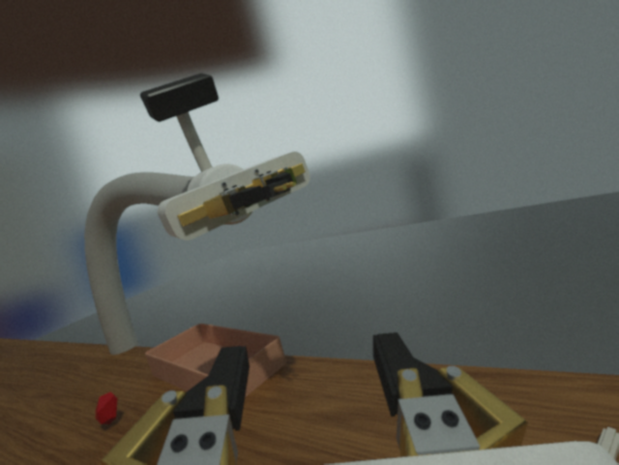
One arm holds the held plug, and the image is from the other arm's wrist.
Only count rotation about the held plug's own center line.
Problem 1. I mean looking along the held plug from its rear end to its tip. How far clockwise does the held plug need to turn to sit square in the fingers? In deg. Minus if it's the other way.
4
